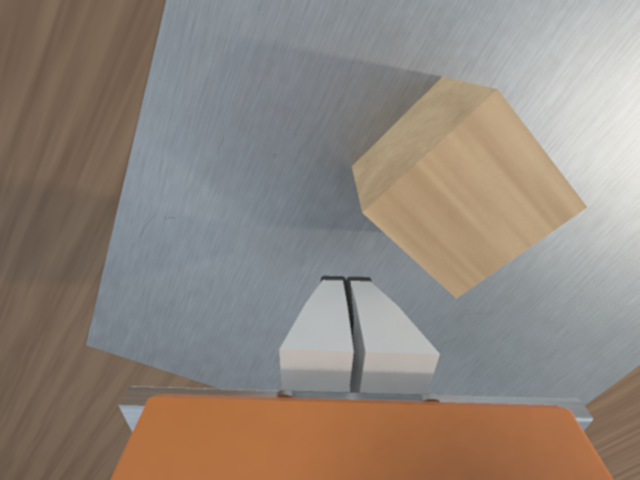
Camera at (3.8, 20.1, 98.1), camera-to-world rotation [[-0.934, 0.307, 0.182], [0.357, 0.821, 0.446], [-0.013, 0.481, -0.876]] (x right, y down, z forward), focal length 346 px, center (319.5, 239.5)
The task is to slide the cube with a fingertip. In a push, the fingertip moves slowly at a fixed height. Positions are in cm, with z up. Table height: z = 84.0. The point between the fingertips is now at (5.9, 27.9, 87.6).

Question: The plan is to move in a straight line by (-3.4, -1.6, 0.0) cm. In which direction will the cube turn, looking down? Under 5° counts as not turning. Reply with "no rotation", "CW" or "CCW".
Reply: no rotation

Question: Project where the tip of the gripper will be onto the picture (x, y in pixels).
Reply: (424, 226)

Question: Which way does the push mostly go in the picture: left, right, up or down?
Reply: right

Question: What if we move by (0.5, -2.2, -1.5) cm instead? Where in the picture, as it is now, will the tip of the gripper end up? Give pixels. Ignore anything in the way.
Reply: (311, 230)

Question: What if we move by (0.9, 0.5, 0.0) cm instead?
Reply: (326, 307)

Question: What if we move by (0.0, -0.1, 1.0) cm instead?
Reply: (345, 307)

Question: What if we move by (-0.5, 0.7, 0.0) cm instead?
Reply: (361, 301)

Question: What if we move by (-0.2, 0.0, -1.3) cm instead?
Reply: (347, 271)

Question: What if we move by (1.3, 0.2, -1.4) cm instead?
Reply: (316, 282)

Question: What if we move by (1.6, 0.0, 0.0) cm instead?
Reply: (304, 303)
